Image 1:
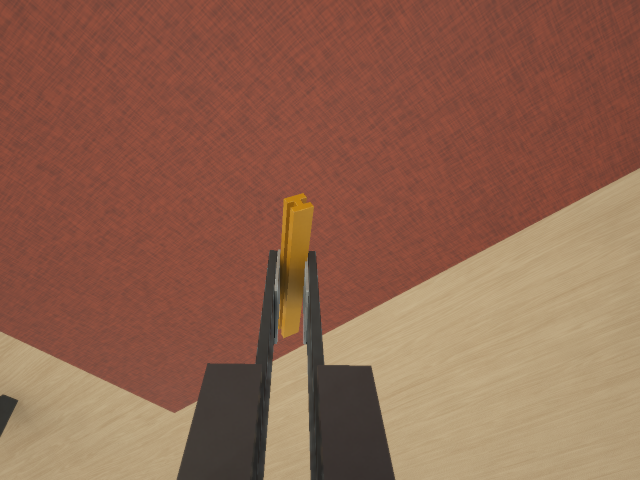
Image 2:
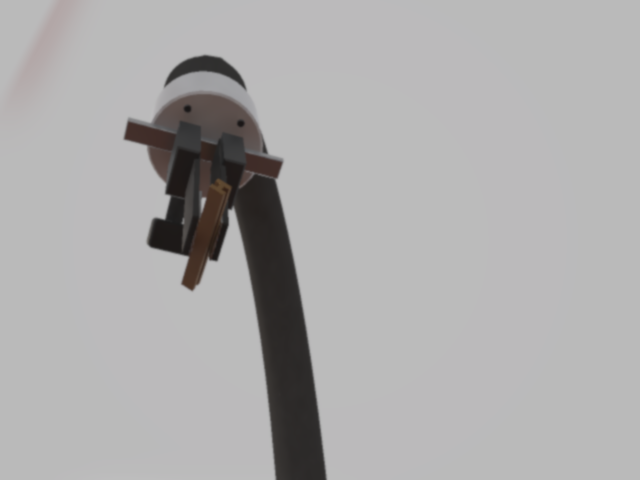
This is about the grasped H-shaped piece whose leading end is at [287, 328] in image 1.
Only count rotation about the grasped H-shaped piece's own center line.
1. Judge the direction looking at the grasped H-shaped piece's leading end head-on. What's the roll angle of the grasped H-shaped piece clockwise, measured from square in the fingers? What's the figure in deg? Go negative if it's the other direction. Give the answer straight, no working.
28
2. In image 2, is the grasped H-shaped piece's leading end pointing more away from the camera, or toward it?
toward
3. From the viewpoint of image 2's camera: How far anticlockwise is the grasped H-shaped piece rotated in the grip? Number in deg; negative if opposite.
-28
